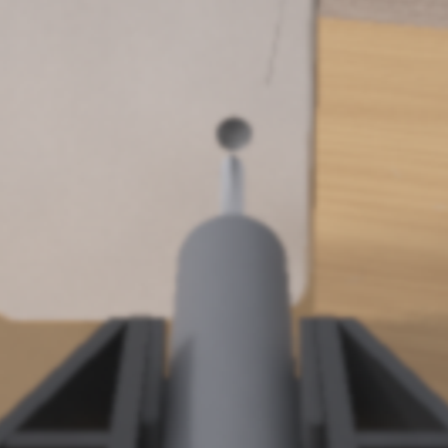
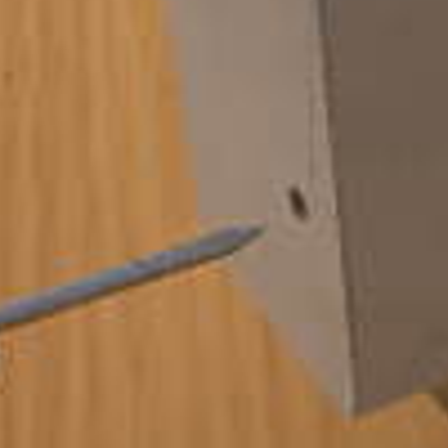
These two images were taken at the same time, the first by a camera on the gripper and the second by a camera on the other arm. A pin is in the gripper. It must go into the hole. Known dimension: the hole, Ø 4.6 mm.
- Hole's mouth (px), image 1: [234, 134]
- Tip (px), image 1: [232, 155]
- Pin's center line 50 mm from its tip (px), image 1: [232, 344]
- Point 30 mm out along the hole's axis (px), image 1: [245, 231]
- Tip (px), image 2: [266, 228]
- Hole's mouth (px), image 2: [299, 207]
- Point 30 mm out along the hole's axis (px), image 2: [23, 311]
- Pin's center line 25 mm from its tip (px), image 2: [33, 308]
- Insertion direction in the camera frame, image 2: [0.88, -0.36, 0.32]
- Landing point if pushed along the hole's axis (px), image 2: [299, 216]
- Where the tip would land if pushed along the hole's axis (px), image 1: [231, 144]
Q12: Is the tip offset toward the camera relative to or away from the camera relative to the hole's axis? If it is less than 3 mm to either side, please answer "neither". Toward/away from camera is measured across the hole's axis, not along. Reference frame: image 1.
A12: neither
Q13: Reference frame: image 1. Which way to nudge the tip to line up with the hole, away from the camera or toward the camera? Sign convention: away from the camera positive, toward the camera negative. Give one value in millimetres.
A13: -1.3
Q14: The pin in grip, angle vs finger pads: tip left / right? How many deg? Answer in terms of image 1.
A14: 0°
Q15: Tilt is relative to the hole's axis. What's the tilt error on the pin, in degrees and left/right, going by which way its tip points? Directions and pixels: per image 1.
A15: 2° right
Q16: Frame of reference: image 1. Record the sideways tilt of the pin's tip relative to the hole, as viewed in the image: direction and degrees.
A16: Right, 2°
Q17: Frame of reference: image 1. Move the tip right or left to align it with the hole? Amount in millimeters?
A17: Right, 0.5 mm
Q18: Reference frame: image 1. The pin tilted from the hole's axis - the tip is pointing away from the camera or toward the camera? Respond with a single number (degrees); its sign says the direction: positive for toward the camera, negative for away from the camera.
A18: -1
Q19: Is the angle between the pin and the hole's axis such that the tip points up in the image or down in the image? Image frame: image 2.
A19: Down
